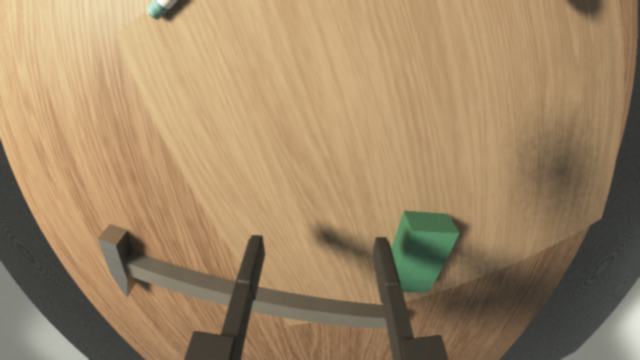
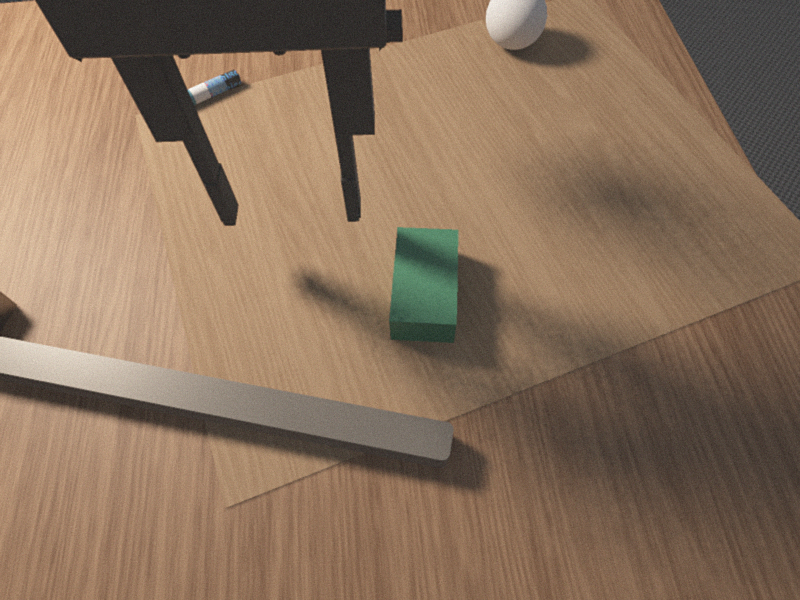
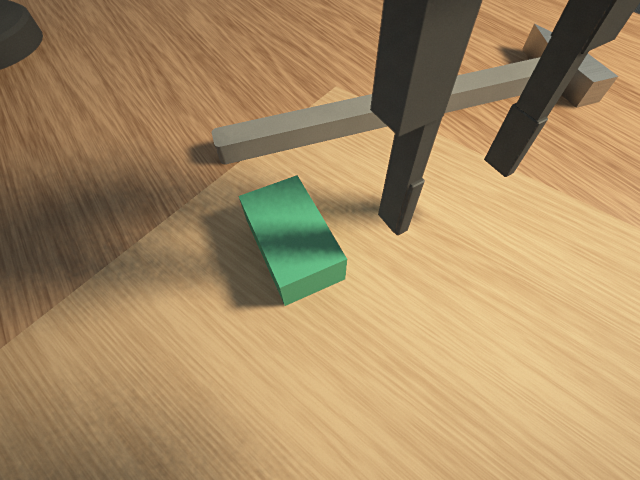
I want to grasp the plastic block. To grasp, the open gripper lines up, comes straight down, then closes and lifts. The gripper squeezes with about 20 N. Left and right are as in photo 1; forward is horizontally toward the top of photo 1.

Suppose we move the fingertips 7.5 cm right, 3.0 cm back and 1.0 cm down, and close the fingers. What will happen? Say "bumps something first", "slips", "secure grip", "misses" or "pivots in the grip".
misses

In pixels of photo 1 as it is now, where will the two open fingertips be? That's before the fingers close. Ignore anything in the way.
(389, 269) and (468, 263)

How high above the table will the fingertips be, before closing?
2.6 cm

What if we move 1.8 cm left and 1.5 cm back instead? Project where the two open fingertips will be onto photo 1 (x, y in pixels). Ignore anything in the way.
(237, 262) and (339, 266)
